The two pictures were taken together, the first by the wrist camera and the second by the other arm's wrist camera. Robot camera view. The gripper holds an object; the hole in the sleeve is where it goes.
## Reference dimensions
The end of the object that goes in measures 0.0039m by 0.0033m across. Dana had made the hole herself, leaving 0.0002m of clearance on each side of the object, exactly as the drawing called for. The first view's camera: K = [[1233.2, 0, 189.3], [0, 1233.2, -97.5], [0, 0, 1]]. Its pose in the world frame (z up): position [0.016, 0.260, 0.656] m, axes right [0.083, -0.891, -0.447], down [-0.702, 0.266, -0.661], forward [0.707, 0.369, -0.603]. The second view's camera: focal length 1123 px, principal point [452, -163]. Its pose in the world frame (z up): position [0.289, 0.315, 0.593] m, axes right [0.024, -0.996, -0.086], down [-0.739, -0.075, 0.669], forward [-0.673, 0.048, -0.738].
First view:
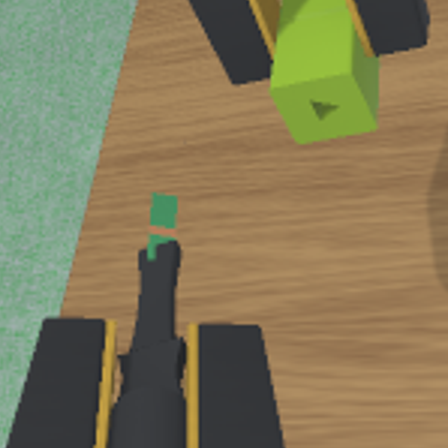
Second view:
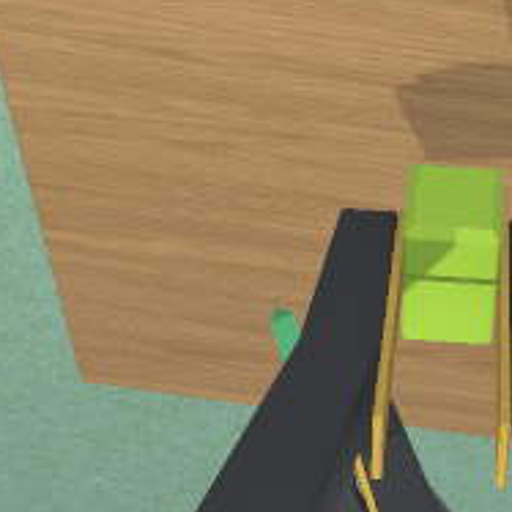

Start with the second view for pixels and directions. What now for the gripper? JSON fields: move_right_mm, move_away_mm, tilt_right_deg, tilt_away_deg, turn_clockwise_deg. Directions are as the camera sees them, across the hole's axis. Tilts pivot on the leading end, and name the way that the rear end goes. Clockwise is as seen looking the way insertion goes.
{"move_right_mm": 25.4, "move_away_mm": -6.0, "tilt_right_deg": -12, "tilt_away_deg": 14, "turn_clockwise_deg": -2}

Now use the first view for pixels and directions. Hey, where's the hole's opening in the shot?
[323, 109]

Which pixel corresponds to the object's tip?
[163, 200]

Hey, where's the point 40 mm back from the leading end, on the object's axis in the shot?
[151, 391]

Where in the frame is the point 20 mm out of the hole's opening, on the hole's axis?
[314, 216]

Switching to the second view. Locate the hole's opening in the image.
[448, 302]

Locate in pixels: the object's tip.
[280, 313]

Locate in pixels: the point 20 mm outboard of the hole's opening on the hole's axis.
[444, 378]

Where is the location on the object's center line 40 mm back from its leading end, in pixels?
[336, 497]

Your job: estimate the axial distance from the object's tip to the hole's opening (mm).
9.8 mm

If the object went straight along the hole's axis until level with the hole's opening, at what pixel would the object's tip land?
[277, 275]

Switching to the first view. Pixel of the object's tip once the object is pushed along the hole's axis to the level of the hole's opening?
[173, 151]

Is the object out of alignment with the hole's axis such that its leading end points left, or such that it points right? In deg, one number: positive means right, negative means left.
-6

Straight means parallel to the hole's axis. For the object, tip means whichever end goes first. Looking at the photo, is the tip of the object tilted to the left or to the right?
To the left.
